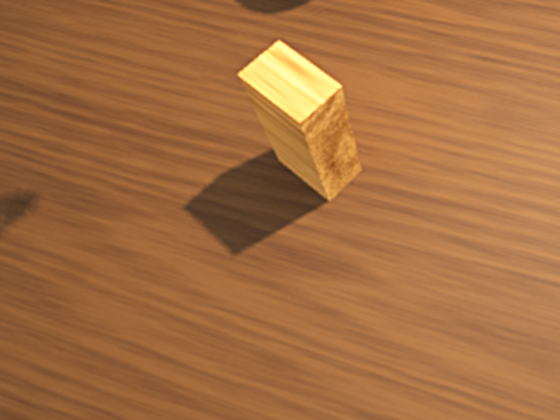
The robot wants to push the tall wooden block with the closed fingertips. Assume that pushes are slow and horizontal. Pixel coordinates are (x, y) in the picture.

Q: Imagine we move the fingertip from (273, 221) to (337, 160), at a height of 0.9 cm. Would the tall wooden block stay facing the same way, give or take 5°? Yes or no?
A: No
